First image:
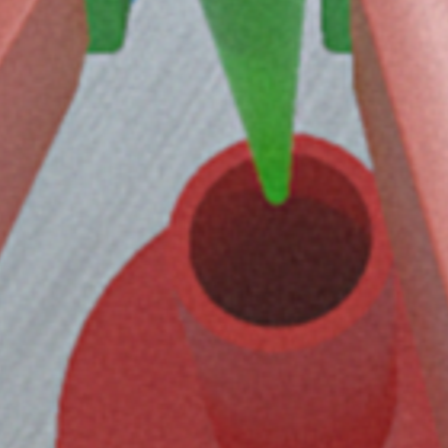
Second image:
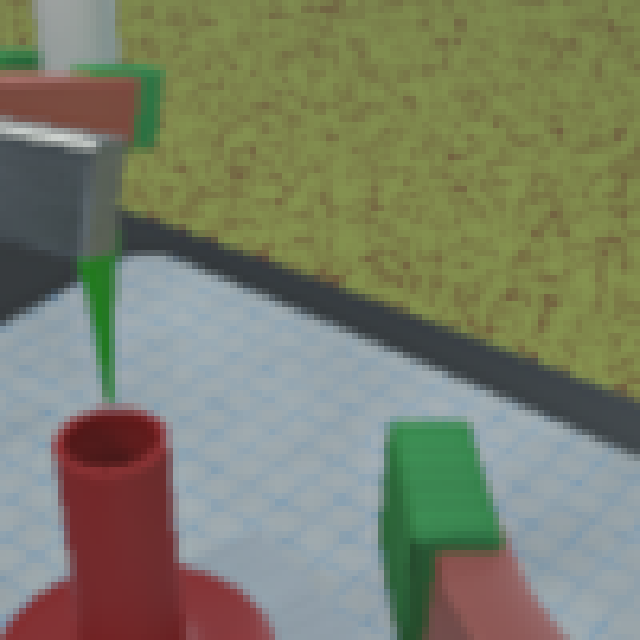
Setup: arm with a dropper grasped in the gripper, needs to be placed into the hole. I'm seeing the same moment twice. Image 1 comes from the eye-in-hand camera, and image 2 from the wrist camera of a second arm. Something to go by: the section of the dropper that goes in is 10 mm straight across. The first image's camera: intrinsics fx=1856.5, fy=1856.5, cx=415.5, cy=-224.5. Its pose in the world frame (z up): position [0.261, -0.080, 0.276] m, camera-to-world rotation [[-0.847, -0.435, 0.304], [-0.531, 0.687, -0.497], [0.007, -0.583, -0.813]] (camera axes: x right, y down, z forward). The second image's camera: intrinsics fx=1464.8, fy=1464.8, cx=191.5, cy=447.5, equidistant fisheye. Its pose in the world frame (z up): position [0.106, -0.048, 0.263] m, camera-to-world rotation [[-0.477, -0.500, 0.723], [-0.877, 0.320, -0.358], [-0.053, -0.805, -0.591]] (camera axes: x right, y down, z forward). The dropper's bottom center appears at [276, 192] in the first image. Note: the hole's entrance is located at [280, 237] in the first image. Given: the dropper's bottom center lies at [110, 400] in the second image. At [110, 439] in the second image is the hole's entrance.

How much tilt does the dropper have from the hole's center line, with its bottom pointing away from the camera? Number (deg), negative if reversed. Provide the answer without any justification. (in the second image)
0
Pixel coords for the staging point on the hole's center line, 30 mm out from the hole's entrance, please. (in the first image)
[261, 98]
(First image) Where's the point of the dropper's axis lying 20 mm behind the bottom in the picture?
[265, 96]
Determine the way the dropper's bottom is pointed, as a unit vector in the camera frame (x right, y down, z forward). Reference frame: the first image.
[-0.01, 0.58, 0.81]
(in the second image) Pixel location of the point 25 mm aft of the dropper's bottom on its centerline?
[99, 280]
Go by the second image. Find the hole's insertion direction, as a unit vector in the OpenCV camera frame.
[0.05, 0.80, 0.59]
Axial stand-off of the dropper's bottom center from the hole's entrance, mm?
7.9 mm
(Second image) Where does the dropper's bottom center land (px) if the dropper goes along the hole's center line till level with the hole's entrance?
[114, 436]
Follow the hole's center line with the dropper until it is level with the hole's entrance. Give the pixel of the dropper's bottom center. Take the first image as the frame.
[281, 225]
